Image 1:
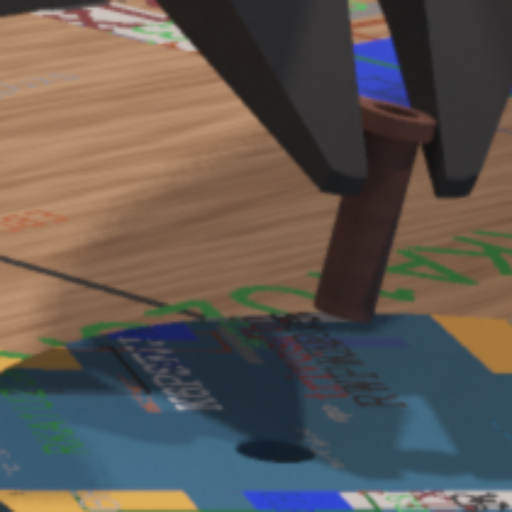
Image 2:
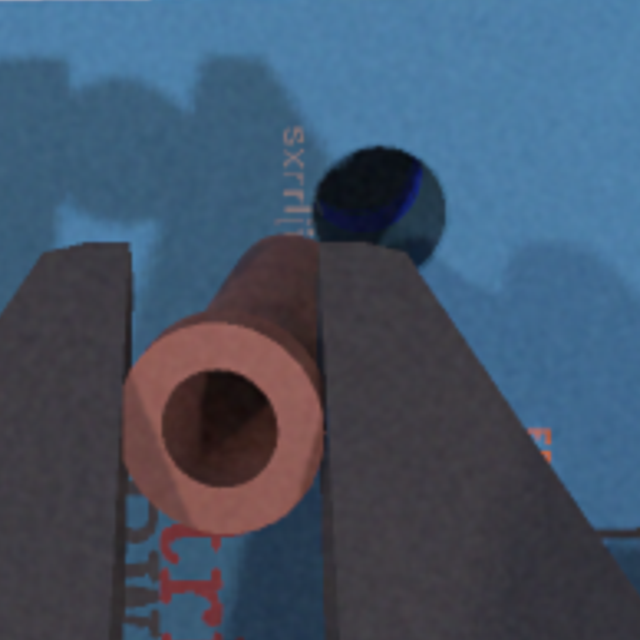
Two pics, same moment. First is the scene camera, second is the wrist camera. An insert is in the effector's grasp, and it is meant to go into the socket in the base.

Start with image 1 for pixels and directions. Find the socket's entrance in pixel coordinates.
(275, 450)
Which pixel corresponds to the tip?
(342, 312)
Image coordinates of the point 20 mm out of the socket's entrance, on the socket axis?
(293, 252)
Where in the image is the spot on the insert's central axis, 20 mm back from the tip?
(394, 116)
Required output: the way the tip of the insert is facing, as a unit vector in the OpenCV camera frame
[-0.25, 0.96, 0.16]
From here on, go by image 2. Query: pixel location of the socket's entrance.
(380, 213)
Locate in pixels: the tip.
(288, 293)
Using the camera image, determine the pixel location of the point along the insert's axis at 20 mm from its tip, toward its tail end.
(222, 423)
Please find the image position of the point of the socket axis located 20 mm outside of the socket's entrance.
(418, 302)
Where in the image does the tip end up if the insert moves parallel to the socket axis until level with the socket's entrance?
(280, 233)
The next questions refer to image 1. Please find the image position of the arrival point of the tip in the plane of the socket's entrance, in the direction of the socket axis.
(329, 447)
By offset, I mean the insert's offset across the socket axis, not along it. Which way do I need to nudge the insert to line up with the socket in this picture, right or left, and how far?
Left, 5.3 mm
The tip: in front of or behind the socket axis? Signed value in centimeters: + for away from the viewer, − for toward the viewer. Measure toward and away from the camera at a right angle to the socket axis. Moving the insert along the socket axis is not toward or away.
+0.28
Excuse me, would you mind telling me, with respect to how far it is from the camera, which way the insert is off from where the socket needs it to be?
Too far from the camera
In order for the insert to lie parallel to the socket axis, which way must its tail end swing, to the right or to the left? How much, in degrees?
left, 9°
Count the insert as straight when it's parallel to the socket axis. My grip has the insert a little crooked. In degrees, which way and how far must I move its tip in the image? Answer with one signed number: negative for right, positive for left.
-9°
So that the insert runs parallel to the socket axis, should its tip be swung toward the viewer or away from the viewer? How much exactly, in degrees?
away, 3°
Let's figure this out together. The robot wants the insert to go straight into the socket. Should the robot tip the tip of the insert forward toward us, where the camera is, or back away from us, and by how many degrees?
Back away from us, 3 degrees.
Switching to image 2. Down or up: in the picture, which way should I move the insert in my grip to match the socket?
up
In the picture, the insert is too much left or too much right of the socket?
Too much left
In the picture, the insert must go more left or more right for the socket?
More right
